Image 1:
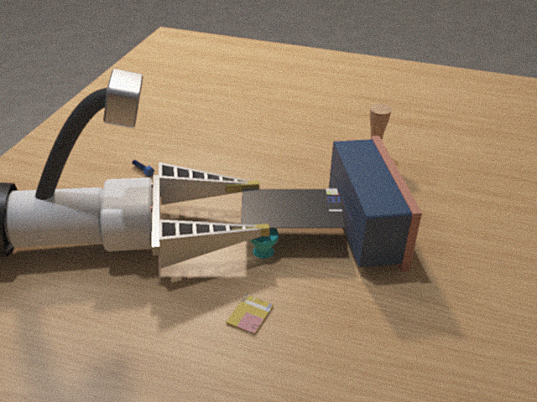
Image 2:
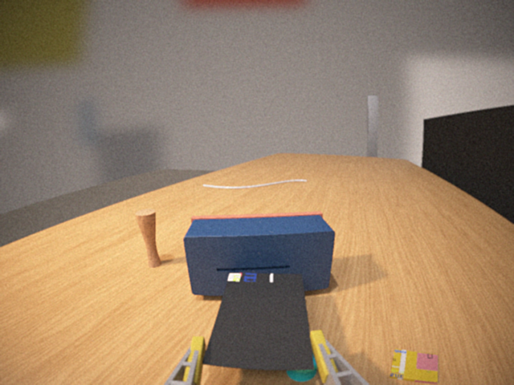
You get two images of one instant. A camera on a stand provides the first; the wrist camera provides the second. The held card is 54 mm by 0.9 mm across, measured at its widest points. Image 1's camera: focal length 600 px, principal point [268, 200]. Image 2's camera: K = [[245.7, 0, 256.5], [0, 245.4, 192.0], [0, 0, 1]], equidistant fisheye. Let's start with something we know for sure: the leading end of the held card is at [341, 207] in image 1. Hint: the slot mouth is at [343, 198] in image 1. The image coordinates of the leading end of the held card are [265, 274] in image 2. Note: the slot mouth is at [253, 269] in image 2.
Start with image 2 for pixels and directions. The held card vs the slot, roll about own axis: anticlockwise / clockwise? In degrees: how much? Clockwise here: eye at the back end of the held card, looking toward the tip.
0°
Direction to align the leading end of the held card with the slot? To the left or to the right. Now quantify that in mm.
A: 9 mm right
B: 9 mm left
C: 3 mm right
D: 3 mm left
B
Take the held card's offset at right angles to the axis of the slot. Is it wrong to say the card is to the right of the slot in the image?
No
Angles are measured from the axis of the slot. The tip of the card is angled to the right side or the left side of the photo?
It is angled to the right side.
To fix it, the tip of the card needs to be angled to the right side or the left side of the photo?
It needs to be angled to the left side.
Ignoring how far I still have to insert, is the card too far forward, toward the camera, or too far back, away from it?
It's too far back.
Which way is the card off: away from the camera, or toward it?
away
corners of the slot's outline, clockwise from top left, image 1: [336, 178], [351, 217], [351, 219], [335, 181]
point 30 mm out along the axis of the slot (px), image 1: [309, 200]
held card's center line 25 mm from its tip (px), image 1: [312, 207]
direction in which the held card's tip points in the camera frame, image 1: [1.00, 0.00, 0.01]
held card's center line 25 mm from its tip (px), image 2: [264, 294]
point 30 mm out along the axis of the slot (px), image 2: [255, 292]
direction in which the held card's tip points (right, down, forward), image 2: [0.08, -0.26, 0.96]
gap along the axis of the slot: 4 mm
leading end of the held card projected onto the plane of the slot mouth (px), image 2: [265, 271]
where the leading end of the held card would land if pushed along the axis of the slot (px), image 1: [345, 207]
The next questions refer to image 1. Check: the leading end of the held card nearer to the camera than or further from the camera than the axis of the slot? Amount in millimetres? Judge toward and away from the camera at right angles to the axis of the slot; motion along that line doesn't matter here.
5 mm nearer
